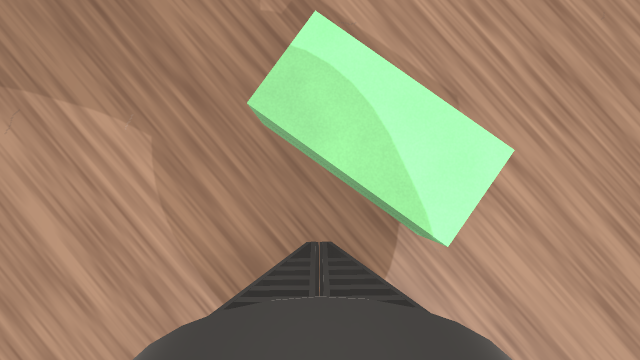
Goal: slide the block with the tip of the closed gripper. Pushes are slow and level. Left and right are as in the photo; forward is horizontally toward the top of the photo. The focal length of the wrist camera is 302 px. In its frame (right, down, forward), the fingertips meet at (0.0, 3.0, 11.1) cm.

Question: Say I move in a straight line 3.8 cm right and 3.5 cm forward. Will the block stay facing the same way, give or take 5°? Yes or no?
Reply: No
